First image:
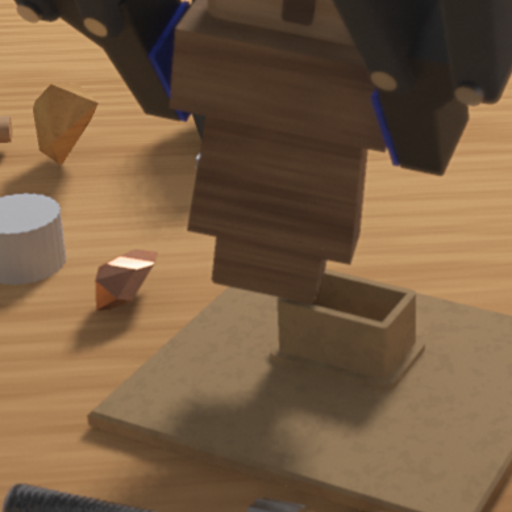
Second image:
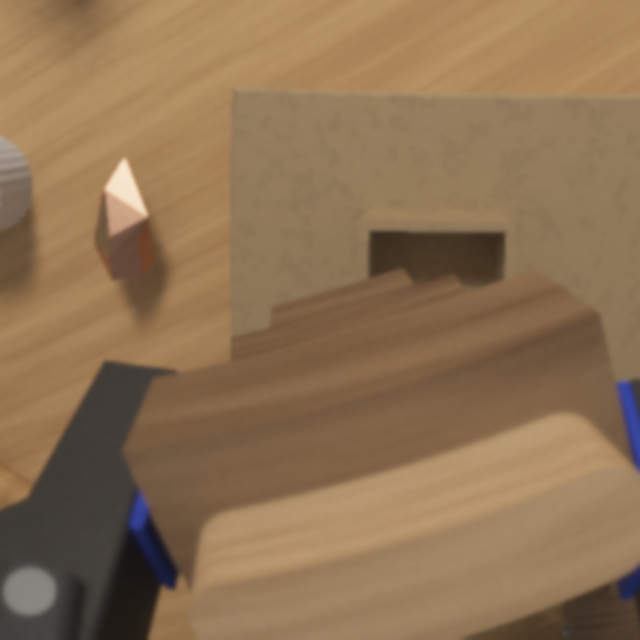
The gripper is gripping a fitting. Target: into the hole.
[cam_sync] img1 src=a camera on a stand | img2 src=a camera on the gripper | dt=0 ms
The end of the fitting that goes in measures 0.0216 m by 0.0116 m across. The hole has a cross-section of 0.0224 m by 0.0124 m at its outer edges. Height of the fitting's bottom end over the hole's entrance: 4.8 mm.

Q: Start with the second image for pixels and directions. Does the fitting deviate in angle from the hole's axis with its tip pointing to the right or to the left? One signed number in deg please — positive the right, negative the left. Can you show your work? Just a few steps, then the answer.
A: Tip at (347, 318)
50 mm back along its center line: (392, 470)
If it were straight, that would be at (304, 468)
The difference has a component of 87.5 px to the right
At about 10.54 px/mm, that's 87.5 / 10.54 = 8.3 mm
Its rear end leans asin(8.3 / 50) = 10° that way, so its tip points to the left
Final answer: -10
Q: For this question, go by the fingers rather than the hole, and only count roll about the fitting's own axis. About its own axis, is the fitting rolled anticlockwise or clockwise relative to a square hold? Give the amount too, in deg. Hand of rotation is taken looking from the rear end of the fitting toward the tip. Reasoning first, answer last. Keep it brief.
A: Across its tip, its midline runs from (285, 335) to (408, 300)
Square in the fingers, that would run from (282, 318) to (410, 317)
So it's rolled about 17° anticlockwise
Final answer: 17 deg anticlockwise
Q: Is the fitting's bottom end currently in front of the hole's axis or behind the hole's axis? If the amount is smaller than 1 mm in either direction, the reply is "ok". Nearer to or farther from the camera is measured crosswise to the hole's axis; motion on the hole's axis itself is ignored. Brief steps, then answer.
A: The second image: tip at (347, 318), hole at (436, 268)
The first image: tip at (268, 278), hole at (346, 295)
Let g be the gap along the axis, d the offset away from the second image's camera, and s the offset to the right in the second image
s ≈ -13.7 mm
In the second image it looks 6.2 mm out along the axis: 0.24 g + 0.94 d + 0.23 s = 6.2
In the first image it looks 3.9 mm out along the axis: 0.85 g - 0.46 d - 0.27 s = 3.9
Solving: g = 4.9 mm, d = 8.7 mm
Final answer: behind
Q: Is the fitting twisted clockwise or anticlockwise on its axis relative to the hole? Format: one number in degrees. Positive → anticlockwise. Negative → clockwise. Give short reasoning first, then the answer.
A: Across its tip, its midline runs from (285, 335) to (408, 300)
Matched to the hole, that would run from (282, 318) to (410, 317)
So it's rolled about 17° anticlockwise
Final answer: 17
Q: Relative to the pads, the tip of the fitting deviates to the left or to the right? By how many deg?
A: 10 deg left
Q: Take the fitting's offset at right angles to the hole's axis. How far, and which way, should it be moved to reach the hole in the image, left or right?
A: 13.7 mm right
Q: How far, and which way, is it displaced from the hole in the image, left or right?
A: 13.7 mm left
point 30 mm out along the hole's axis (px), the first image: (344, 168)
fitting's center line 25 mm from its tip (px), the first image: (281, 177)
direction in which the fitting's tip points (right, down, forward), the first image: [-0.17, 0.85, 0.50]
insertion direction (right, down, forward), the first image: [-0.02, 0.90, 0.44]
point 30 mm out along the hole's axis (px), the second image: (445, 323)
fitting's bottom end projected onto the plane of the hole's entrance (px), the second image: (349, 310)
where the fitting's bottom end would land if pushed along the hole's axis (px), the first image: (269, 298)
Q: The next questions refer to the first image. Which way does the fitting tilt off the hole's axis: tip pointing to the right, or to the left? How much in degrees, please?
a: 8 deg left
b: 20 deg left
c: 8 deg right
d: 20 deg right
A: a
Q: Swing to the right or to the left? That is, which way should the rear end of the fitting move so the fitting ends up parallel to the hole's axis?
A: left
